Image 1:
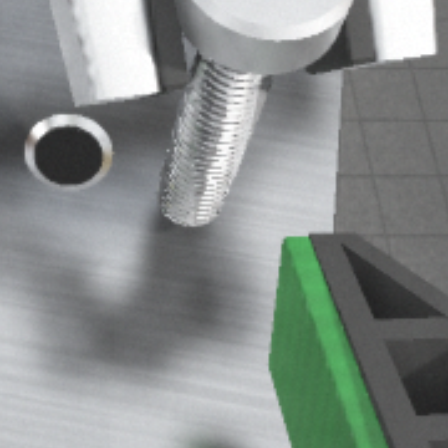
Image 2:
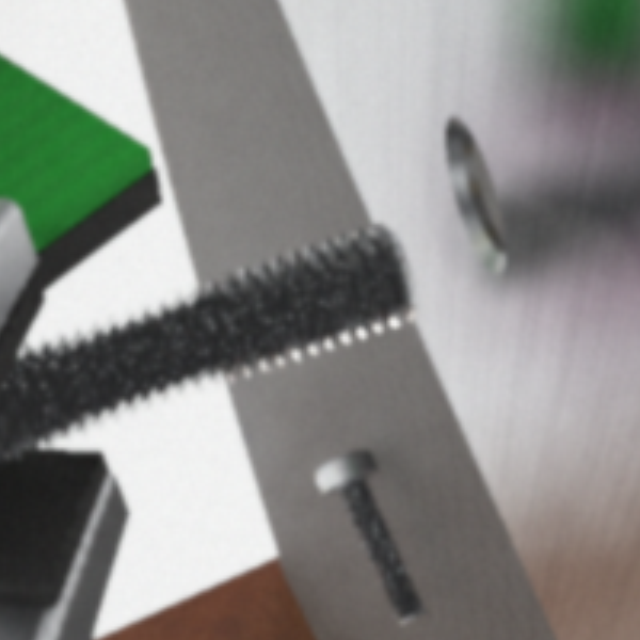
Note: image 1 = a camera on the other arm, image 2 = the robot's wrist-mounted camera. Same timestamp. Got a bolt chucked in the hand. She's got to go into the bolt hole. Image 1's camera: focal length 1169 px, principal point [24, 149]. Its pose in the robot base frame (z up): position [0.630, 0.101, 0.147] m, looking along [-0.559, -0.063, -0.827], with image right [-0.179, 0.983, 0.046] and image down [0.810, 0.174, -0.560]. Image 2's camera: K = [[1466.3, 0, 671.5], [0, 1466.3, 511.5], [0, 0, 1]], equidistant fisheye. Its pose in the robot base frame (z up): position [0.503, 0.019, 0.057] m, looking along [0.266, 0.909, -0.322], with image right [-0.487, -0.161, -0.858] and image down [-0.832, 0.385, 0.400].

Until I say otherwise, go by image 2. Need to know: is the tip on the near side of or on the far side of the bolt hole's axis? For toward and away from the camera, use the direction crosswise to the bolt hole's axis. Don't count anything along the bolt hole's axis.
far side

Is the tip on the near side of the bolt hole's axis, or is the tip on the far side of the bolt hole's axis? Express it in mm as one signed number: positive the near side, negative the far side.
-15.2

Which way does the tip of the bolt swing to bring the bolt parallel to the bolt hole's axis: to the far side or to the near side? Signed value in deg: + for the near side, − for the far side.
0
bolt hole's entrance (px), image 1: [68, 151]
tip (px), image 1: [189, 197]
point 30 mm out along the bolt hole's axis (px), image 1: [88, 1]
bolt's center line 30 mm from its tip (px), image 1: [239, 48]
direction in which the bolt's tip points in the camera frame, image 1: [-0.04, 0.50, 0.87]
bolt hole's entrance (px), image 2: [474, 195]
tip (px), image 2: [401, 270]
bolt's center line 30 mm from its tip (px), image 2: [14, 404]
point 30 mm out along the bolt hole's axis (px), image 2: [23, 344]
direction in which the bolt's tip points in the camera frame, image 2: [0.89, -0.34, 0.30]
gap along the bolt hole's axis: 3.1 mm
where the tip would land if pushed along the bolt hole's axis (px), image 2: [440, 257]
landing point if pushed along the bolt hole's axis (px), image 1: [185, 209]
